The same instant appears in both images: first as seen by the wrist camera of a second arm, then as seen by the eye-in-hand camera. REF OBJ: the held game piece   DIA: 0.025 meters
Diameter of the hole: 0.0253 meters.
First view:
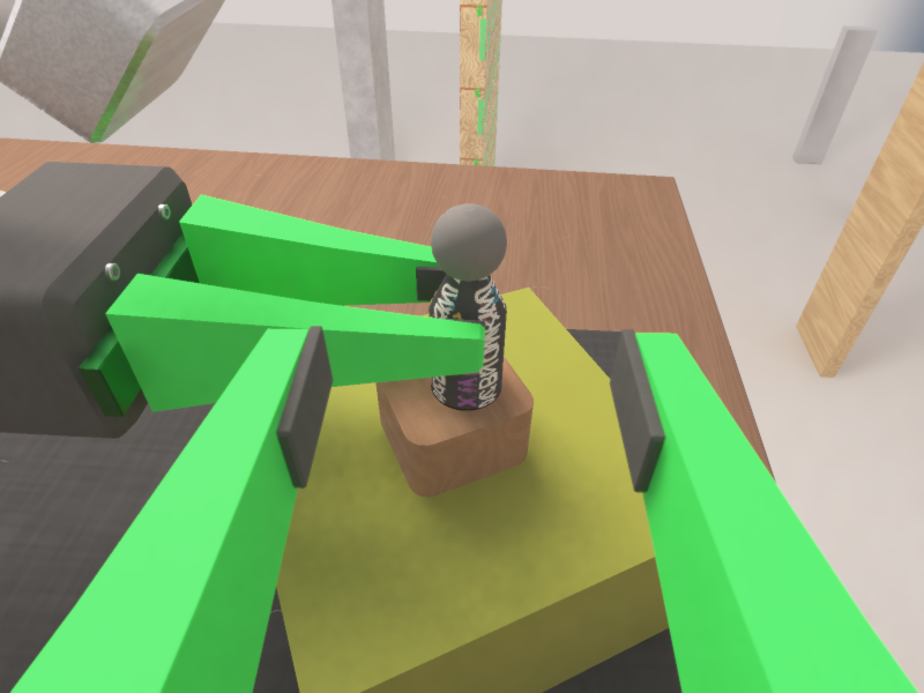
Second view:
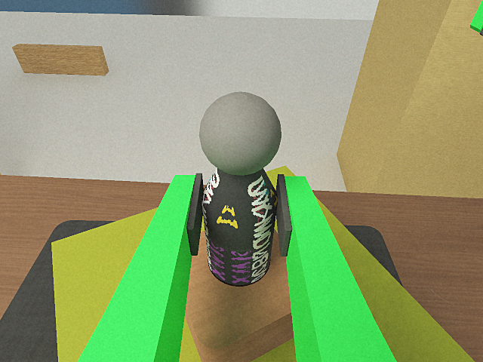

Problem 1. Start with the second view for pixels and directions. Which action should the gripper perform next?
It's lined up and straight, so guide it straight in.
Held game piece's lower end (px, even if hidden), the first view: (466, 384)
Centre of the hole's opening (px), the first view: (466, 384)
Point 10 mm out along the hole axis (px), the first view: (466, 364)
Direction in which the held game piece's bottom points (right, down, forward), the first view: [-0.01, 0.75, 0.66]
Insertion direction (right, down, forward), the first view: [-0.01, 0.75, 0.66]
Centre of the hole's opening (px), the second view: (239, 257)
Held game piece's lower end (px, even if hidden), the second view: (239, 257)
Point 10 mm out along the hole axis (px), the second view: (239, 242)
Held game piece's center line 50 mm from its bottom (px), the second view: (240, 159)
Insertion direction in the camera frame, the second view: [0.00, 0.74, 0.67]
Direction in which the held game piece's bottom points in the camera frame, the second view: [0.00, 0.74, 0.67]
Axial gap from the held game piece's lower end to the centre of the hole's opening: 0.02 cm
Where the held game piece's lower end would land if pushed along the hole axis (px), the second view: (239, 257)
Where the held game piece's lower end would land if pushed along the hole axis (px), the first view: (466, 384)
